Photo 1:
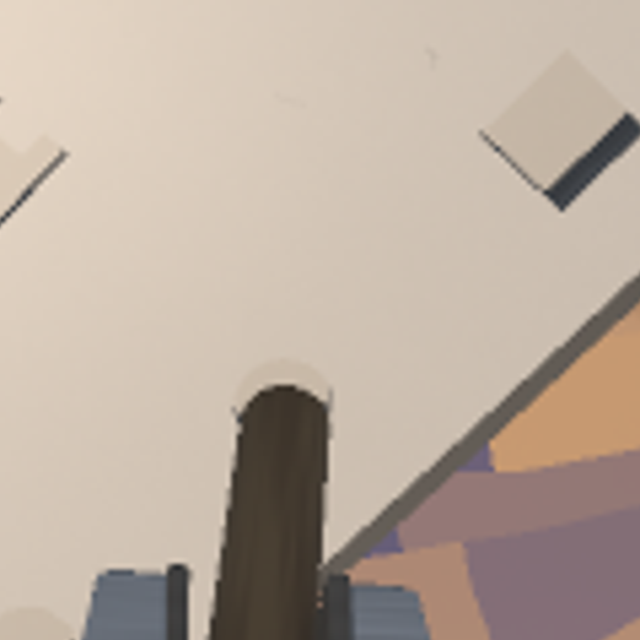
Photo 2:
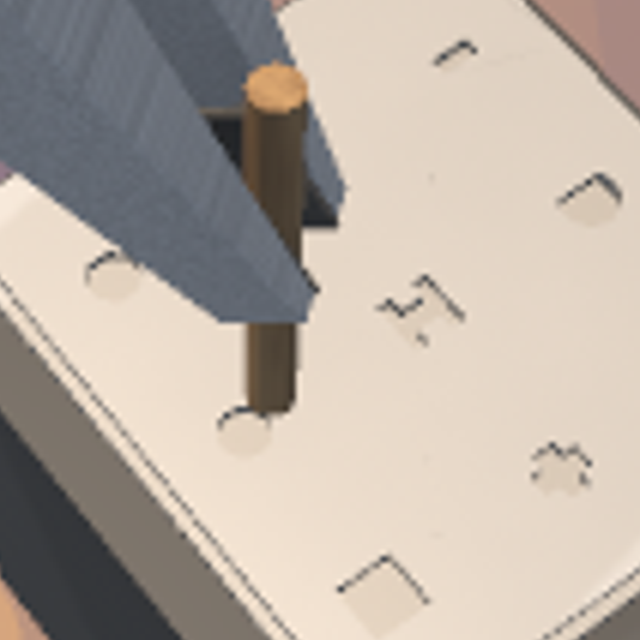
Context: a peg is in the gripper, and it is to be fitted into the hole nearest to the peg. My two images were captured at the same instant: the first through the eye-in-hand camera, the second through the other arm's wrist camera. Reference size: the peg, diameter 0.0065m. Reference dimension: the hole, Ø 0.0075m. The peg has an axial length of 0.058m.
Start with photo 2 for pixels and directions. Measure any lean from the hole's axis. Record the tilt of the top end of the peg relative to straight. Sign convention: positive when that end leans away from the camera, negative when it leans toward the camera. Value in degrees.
7°
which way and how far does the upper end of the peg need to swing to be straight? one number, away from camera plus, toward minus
-7°
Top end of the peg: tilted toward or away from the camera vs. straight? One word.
away
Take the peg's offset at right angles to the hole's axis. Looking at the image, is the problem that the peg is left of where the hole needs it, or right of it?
It's right of it.
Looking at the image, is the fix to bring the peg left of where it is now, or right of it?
The fix is to bring it left.
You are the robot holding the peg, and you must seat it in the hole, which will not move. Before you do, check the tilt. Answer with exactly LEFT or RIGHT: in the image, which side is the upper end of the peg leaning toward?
RIGHT
